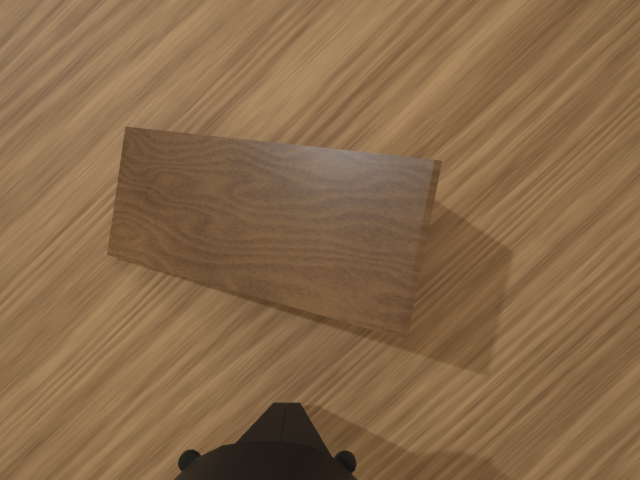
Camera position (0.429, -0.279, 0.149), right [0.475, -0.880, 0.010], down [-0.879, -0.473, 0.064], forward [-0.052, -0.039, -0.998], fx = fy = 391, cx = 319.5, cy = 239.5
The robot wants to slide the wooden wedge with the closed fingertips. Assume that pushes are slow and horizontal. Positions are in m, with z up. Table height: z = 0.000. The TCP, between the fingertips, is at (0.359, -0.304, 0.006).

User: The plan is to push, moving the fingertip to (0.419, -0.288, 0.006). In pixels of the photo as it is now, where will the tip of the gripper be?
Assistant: (327, 249)

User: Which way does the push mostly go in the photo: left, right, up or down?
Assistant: up

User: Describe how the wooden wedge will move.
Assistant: It slides, and turns counterclockwise by about 15° (seen from above).
